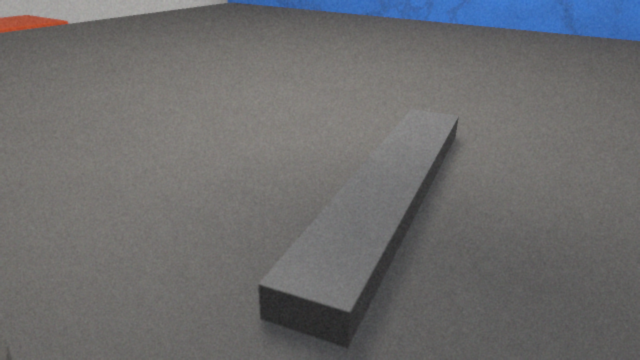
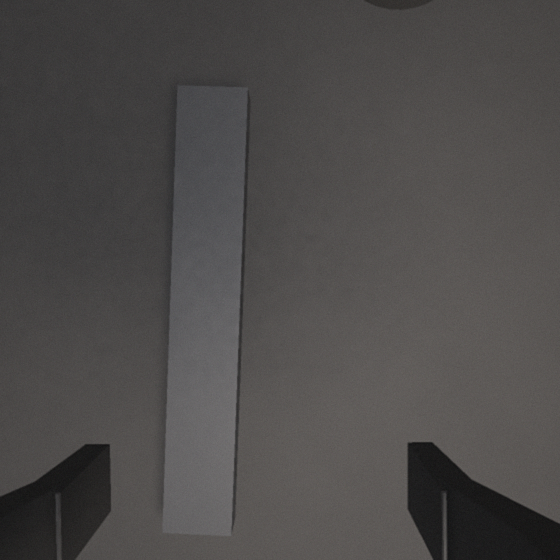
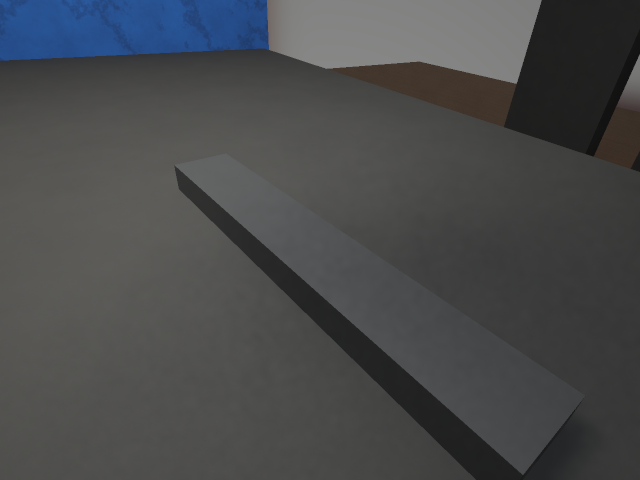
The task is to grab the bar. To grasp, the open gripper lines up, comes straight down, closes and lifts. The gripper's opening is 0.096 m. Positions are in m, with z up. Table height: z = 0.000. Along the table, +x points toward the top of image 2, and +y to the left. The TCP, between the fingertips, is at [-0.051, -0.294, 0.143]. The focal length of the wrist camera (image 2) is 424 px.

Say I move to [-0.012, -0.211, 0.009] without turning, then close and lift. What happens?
A finger hits the bar on the way in.

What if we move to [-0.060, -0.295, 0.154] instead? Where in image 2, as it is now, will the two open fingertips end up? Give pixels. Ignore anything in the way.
[102, 523] and [423, 522]

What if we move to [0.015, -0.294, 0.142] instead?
[111, 274] and [407, 271]
